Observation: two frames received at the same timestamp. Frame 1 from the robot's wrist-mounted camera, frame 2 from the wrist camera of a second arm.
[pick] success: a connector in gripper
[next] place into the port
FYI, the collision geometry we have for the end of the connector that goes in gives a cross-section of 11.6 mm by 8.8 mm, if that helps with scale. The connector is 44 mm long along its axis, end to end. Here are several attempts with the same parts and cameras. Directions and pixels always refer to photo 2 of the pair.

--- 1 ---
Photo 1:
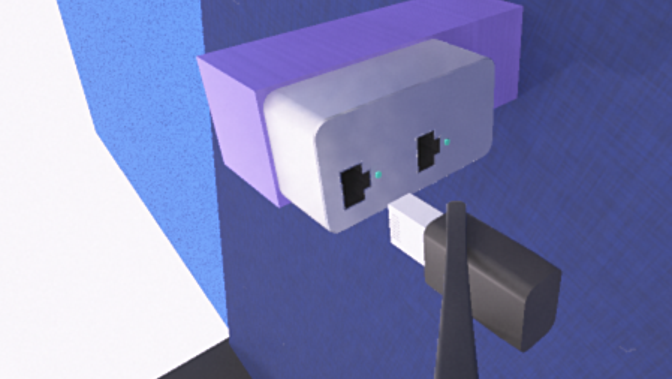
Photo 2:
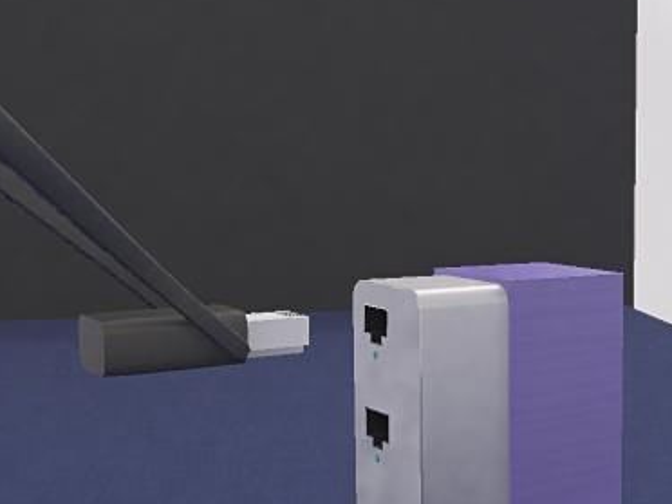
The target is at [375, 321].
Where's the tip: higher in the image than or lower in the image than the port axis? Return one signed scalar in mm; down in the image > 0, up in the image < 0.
0.0
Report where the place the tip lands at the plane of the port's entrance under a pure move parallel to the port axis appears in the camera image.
[375, 321]

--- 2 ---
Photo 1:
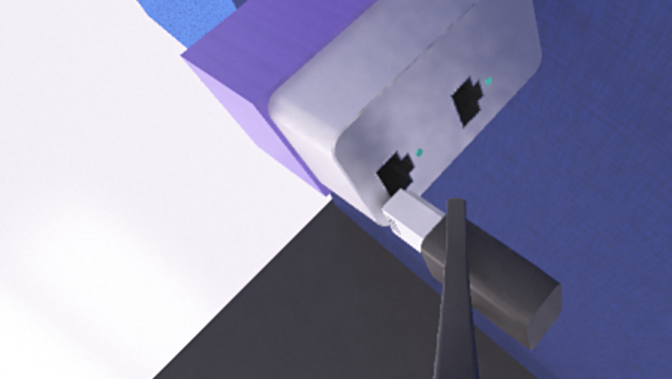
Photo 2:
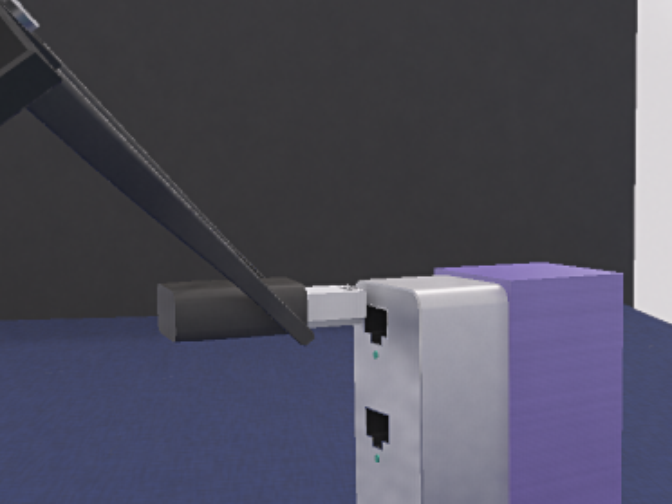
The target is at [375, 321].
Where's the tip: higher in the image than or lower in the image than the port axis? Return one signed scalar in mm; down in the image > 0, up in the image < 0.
-5.4
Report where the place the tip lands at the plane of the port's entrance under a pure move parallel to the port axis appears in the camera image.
[360, 300]

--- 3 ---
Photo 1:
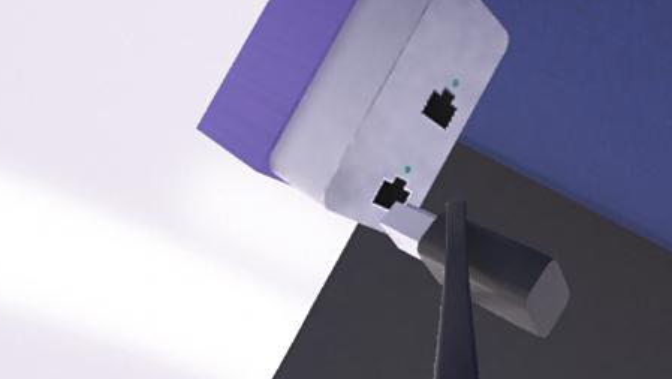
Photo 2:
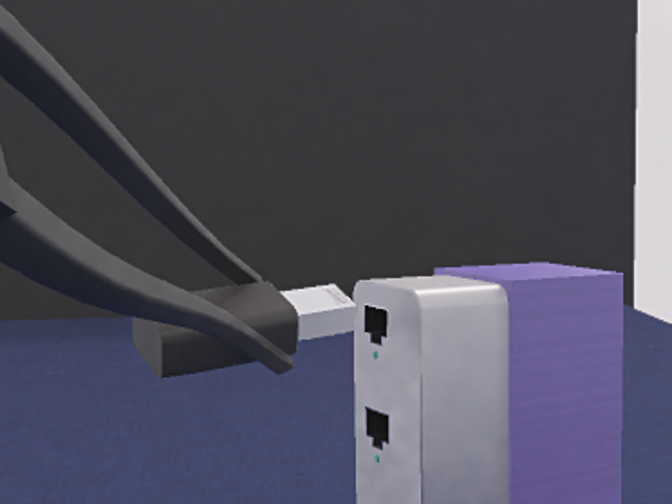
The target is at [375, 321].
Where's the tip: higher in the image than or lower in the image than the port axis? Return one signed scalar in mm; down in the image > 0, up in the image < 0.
-4.0
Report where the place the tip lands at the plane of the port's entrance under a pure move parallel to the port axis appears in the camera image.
[385, 303]

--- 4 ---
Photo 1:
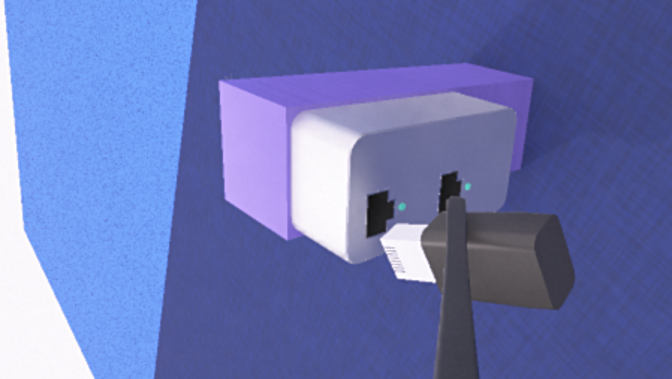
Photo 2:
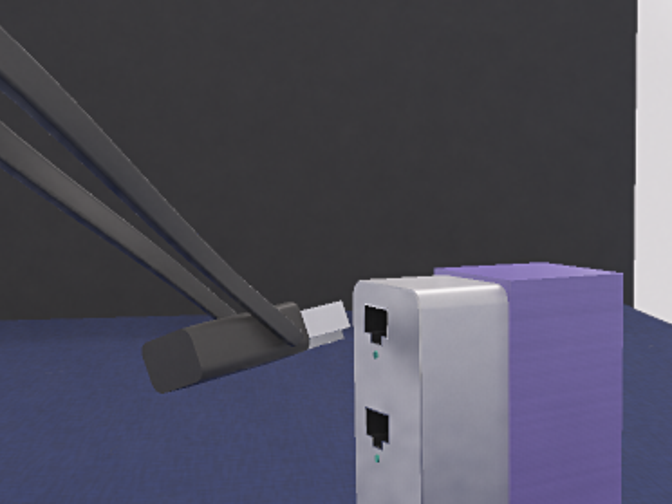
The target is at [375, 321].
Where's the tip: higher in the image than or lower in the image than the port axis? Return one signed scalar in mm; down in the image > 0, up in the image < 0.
-1.4
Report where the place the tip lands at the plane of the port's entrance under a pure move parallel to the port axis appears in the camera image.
[363, 316]

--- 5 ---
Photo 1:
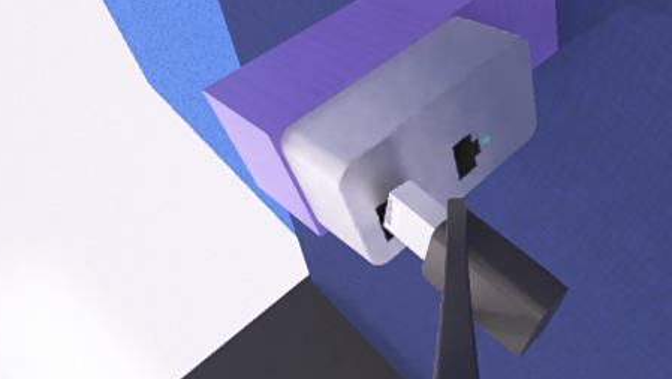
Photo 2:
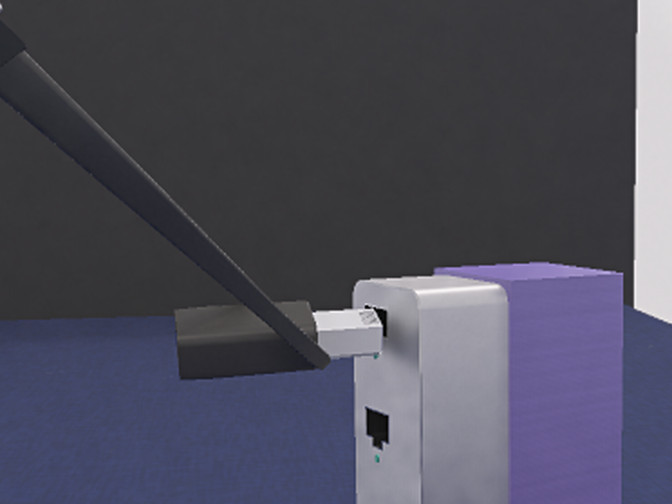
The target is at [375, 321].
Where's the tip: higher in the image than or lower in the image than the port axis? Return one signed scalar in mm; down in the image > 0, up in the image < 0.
2.2
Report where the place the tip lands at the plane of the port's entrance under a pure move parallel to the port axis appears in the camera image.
[385, 329]
